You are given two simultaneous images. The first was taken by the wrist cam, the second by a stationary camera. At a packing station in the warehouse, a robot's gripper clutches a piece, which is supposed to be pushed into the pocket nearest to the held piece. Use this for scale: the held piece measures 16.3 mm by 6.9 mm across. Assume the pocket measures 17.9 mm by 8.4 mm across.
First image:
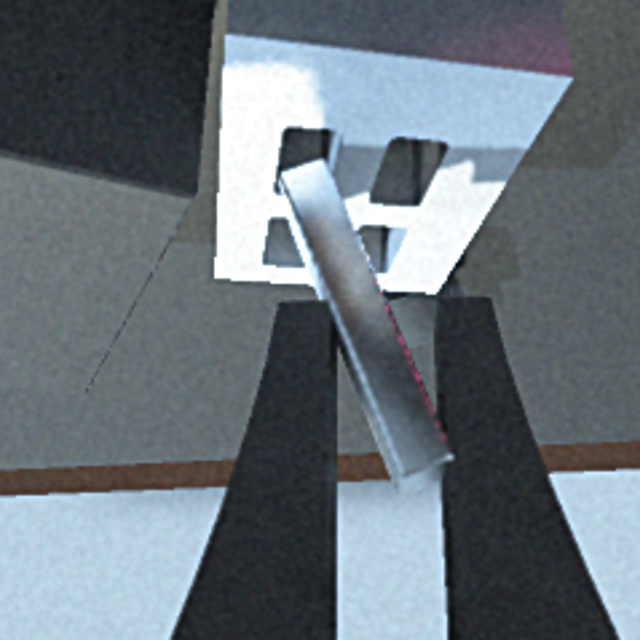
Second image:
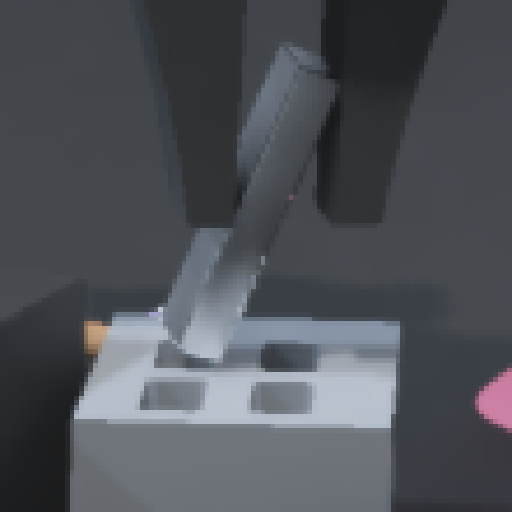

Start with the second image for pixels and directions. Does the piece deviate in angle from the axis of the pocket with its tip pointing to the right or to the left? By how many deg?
left, 21°
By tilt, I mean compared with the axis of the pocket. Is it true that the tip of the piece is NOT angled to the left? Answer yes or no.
no
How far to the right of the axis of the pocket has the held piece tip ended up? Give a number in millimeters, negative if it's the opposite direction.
0
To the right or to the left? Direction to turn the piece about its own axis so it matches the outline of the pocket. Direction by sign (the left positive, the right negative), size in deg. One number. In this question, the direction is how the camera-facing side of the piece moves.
12
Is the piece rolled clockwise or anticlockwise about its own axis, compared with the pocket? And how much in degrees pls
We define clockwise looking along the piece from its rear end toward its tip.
anticlockwise, 12°
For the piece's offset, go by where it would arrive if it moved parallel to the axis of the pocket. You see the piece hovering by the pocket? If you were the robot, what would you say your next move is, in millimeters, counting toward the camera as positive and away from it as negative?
-3 mm
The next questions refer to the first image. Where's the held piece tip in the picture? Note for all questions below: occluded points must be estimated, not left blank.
(306, 194)
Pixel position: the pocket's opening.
(306, 165)
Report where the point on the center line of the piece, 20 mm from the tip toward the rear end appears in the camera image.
(356, 315)
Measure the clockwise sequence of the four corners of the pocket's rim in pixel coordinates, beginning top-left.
(282, 124), (346, 131), (327, 200), (271, 195)
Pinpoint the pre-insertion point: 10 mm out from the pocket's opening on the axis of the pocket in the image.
(305, 227)
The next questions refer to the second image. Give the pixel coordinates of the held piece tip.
(188, 340)
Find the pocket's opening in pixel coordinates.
(186, 354)
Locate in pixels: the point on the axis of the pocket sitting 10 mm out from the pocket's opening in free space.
(189, 285)
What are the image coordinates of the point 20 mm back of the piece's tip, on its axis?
(246, 212)
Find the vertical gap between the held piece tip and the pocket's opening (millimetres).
3 mm
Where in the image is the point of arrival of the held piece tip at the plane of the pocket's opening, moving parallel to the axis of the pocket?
(188, 359)
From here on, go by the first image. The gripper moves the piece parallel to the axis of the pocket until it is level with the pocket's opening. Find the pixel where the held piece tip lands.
(306, 178)
